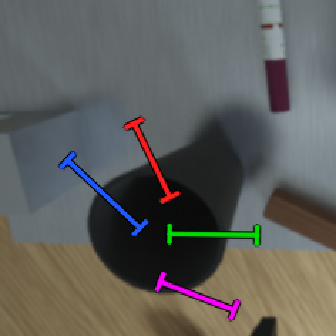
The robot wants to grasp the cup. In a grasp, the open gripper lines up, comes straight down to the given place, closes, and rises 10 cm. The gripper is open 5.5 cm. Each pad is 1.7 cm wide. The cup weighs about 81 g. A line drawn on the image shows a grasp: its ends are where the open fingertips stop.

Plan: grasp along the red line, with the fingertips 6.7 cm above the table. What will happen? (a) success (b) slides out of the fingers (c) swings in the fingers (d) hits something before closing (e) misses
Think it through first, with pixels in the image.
Open fingertips: [134, 123] and [170, 197]
Way in: clear.
The fingers overlap it by 3.8 cm from their tips.
Width at the pads: 1.0 cm
Once gripped, the pads press on it about 15° from head-on.
Weight: about 81 g
Center of mass: [188, 197], 3.8 cm horizontally from the middle of where it's gripped
The pads can hold that.
Answer: a
